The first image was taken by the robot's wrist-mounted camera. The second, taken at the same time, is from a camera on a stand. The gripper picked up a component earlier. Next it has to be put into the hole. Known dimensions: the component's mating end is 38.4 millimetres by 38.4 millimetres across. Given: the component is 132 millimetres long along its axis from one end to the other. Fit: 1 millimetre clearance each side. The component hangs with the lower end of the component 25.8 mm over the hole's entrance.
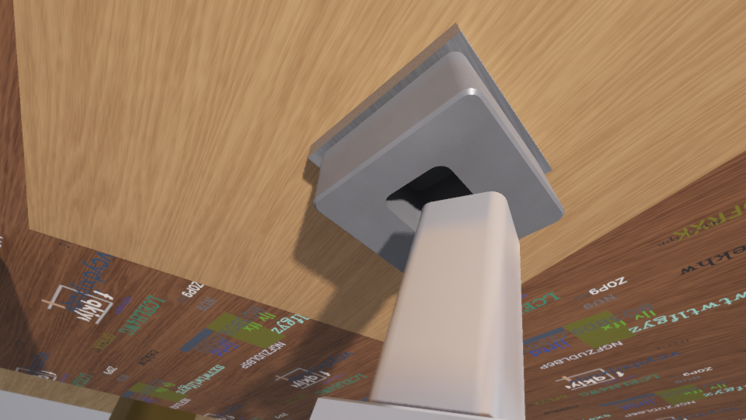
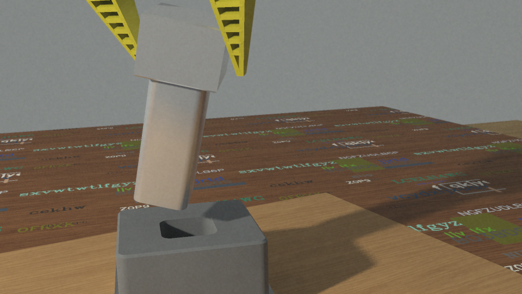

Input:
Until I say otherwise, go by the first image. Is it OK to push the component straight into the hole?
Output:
No. Tilt the component's rear end 14.3° to the right and 6.9° further from the camera, pivoting on its tip. Twist it 15.2° anticlockwise, as seen from its rear end. Move the component 15.6 mm to the left and 3.9 mm further from the camera. Then slide it straight in.
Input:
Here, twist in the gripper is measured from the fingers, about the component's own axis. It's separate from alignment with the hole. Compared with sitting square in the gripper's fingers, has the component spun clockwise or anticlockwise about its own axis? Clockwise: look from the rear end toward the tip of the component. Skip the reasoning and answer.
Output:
Anticlockwise
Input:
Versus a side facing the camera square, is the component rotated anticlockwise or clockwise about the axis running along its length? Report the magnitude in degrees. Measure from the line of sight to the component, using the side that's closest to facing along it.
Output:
Anticlockwise, 20.5°
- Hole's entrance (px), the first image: (432, 204)
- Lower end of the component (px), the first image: (470, 228)
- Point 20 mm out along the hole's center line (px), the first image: (437, 231)
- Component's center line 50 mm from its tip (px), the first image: (459, 320)
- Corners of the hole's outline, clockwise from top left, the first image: (379, 201), (443, 160), (484, 206), (424, 239)
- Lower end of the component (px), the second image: (164, 194)
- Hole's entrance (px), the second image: (187, 227)
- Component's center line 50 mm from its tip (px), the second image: (173, 131)
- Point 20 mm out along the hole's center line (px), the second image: (186, 201)
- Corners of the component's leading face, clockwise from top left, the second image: (144, 178), (194, 188), (185, 211), (131, 200)
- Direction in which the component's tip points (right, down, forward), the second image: [-0.20, 0.91, 0.36]
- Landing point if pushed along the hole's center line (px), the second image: (166, 227)
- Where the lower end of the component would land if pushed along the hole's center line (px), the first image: (460, 192)
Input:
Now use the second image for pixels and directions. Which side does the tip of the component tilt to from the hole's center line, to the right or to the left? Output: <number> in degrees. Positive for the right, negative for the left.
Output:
-10.9
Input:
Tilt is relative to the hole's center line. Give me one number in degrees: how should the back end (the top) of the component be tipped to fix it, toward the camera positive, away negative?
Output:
-11.6°
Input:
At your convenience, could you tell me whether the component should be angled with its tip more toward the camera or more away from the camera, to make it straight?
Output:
Toward
